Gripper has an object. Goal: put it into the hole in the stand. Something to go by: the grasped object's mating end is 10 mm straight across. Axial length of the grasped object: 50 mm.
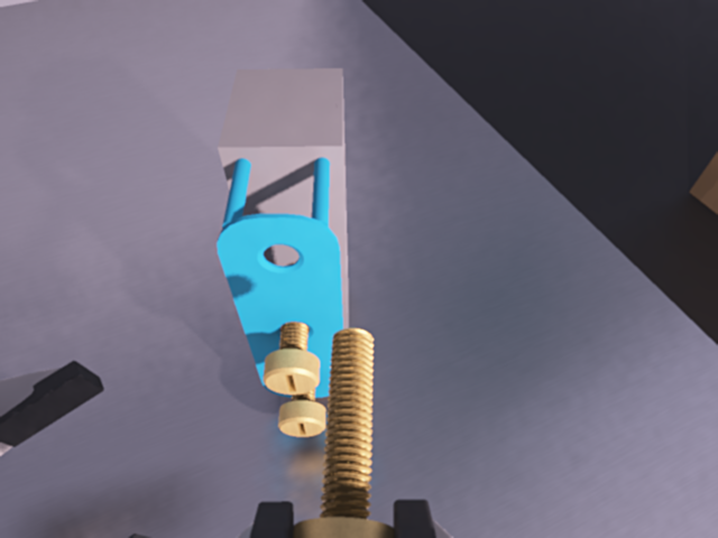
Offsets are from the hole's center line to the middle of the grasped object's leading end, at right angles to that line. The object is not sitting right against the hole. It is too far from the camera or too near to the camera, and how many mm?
Too near to the camera, by 13 mm.
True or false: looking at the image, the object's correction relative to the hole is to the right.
False
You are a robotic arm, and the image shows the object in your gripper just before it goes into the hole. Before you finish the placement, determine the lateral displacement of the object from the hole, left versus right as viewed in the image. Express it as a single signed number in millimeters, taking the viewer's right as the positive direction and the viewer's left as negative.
+20 mm
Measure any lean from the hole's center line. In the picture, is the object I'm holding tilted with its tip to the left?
No
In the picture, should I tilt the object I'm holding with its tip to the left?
Yes
